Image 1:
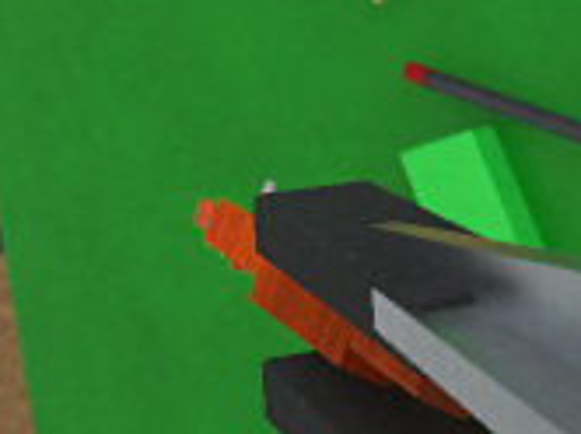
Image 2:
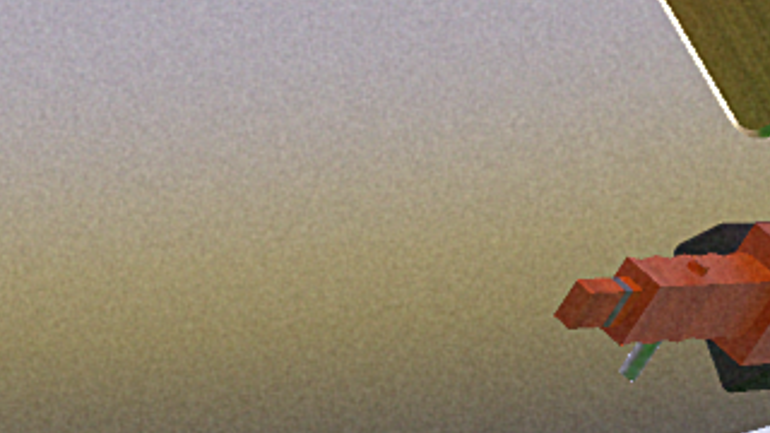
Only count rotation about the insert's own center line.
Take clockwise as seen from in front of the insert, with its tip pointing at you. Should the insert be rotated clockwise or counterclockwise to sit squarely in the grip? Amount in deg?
clockwise, 29°

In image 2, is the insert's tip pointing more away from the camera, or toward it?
toward
